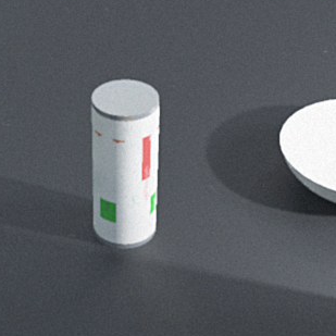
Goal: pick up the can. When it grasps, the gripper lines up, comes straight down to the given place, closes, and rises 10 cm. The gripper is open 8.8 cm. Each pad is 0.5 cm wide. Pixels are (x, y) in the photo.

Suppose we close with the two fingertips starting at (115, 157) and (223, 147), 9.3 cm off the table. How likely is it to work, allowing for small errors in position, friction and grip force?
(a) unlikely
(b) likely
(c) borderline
a
